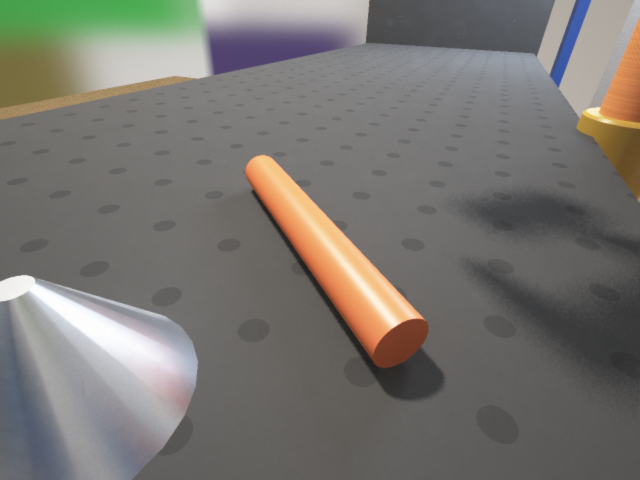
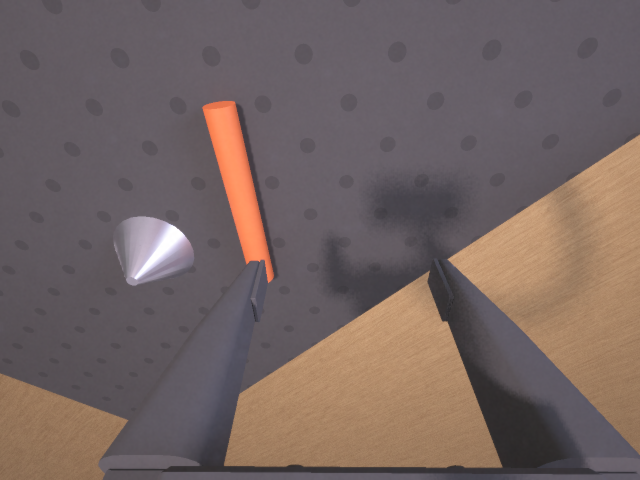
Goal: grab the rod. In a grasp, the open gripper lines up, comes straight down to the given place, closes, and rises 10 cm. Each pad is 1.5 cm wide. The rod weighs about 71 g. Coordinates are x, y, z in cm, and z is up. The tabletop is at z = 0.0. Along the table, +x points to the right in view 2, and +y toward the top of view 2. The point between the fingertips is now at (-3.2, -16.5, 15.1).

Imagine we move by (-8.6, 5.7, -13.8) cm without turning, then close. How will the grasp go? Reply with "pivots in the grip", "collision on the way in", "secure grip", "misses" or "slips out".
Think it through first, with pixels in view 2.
Open fingertips: (168, 84) and (274, 82)
Their height above the table: 1.2 cm
Way in: clear.
Between the pads: nothing. They close 0.6 cm to the side of it.
Answer: misses

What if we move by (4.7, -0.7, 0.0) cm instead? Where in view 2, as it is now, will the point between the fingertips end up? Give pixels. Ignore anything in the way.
(444, 282)

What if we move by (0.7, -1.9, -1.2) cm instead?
(357, 282)

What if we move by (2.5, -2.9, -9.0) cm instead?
(371, 221)

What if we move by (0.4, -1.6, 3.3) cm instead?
(359, 351)
